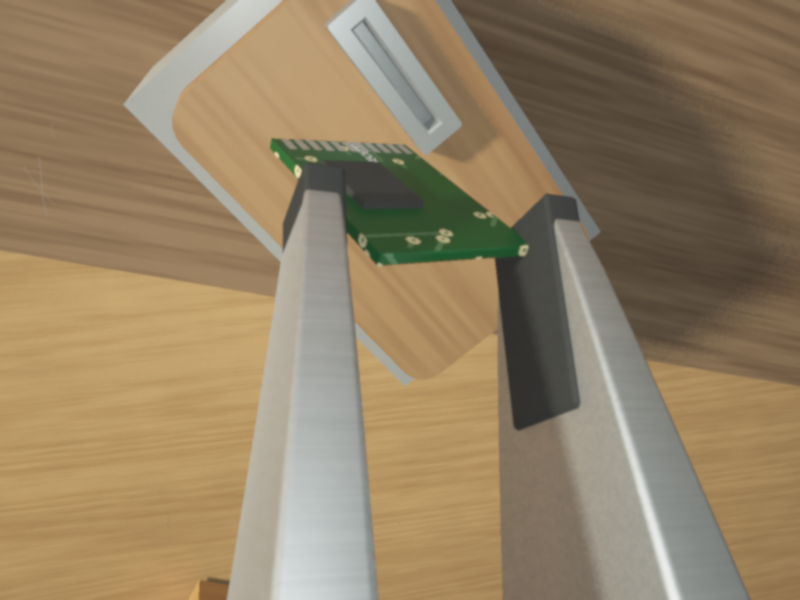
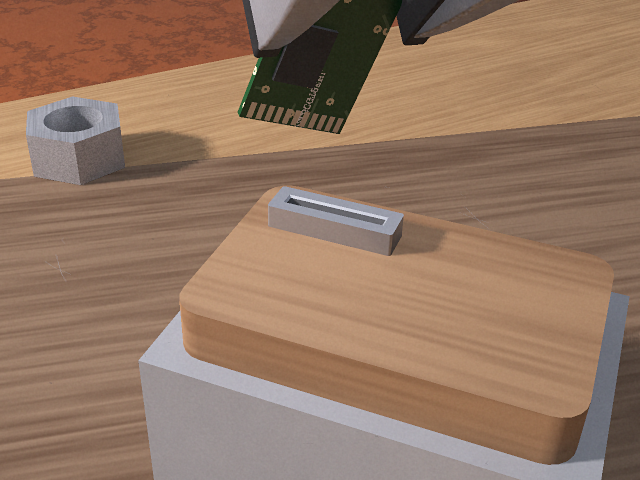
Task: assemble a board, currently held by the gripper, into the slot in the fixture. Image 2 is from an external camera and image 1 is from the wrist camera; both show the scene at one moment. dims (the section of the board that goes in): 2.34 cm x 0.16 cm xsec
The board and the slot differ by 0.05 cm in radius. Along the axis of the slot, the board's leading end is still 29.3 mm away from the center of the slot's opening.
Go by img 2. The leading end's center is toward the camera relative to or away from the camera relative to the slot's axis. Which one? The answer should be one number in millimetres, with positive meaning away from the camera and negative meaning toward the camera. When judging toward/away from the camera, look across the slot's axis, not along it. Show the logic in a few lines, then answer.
Img 2: leading end at (289, 124), slot at (335, 209)
Img 1: leading end at (340, 145), slot at (398, 78)
Let g be the gap along the axis, d the offset away from img 2's camera, and s the offset to the right in img 2
s ≈ -10.7 mm
In img 2 it looks 17.3 mm out along the axis: 0.84 g + 0.54 d + 0.02 s = 17.3
In img 1 it looks 13.2 mm across the axis (down is positive): -1.0 d - 0.02 s = 13.2
Solving: g = 29.2 mm, d = -13.0 mm
Final answer: -13.0
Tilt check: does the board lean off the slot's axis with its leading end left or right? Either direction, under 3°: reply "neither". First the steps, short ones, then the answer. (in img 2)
Leading end at (289, 124)
20 mm back along its center line: (326, 39)
If it were straight, that would be at (290, 32)
The difference has a component of 36.3 px right
At about 5.13 px/mm, that's 36.3 / 5.13 = 7.1 mm
Its back end leans asin(7.1 / 20) = 21° that way, so its leading end points left
Final answer: left
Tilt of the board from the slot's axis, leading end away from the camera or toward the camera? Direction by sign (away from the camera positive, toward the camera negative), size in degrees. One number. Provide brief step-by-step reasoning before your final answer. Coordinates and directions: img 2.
If it were straight, the board would be seen about 63° from end-on
It's seen about 63° from end-on
Its back end leans 63 - 63 = 0°
Final answer: 0
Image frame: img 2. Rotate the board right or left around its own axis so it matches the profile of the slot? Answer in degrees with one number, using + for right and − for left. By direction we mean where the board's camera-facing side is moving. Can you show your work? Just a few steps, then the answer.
Across its leading end, its midline runs from (238, 115) to (338, 132)
Matched to the slot, that would run from (241, 96) to (338, 151)
So it's rolled about 41° right
Final answer: -41
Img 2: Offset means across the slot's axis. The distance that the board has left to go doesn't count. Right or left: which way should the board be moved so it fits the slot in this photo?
right
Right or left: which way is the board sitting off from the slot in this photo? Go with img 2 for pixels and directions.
left
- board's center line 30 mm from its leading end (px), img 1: (445, 240)
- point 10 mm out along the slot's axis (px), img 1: (410, 86)
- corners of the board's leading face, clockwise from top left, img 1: (270, 137), (404, 144), (402, 153), (269, 147)
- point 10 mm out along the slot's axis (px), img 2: (337, 173)
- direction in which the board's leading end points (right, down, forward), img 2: [-0.38, 0.75, 0.55]
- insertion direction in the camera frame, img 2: [-0.03, 0.82, 0.57]
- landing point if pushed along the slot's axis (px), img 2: (289, 239)
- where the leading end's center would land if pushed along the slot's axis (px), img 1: (318, 110)
